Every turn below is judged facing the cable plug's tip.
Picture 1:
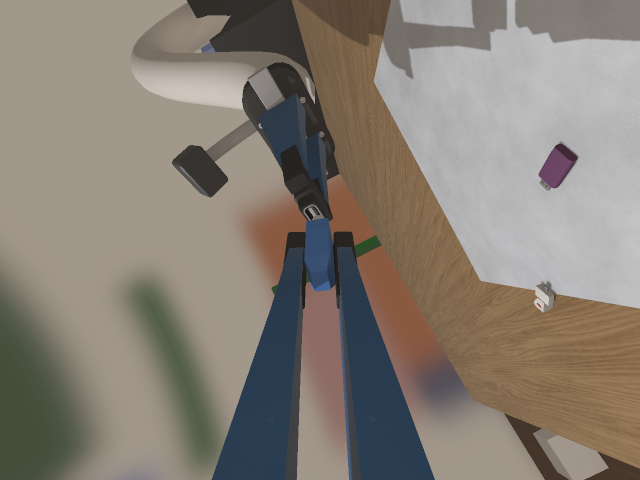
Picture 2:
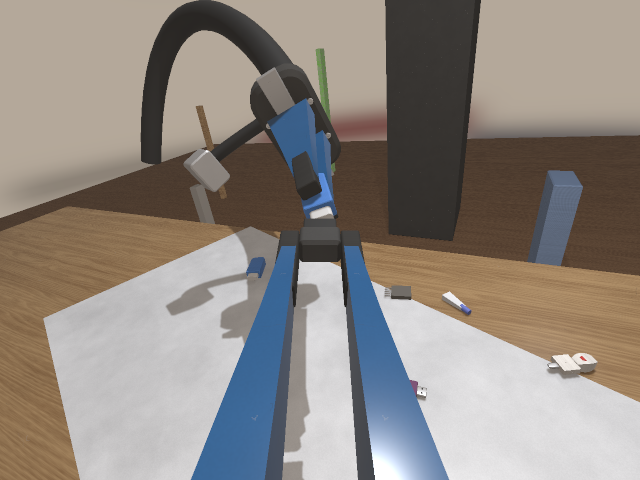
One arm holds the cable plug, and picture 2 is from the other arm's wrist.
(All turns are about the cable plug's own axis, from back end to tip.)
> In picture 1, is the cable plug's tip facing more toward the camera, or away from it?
Away
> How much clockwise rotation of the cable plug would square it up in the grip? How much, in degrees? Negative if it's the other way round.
-10
